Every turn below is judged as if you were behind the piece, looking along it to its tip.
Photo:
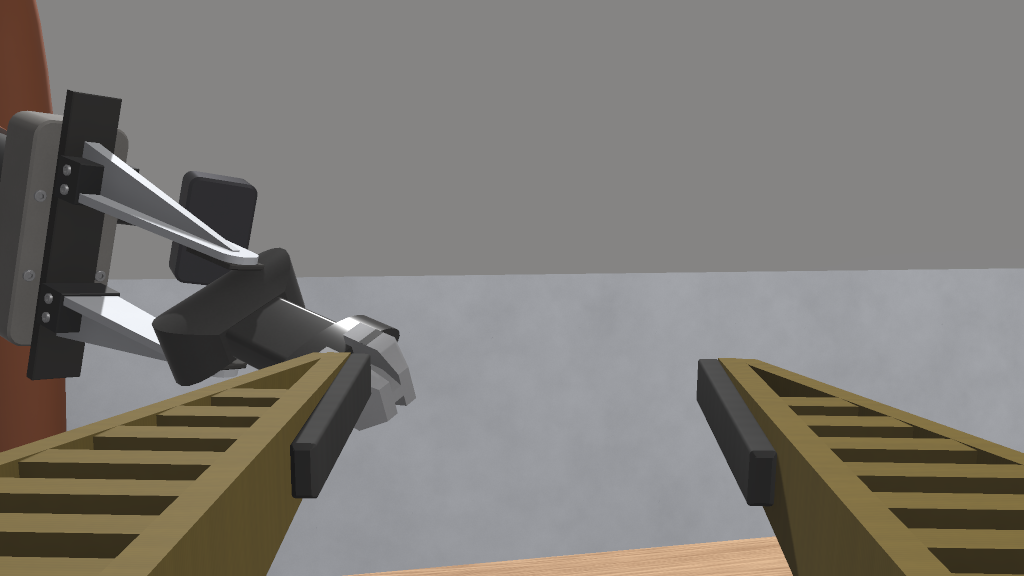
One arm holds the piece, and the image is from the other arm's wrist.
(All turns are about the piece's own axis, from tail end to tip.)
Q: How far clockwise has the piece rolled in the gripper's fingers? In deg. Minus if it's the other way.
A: 31.5
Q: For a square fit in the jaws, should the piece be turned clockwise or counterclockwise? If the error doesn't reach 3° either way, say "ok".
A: Counterclockwise
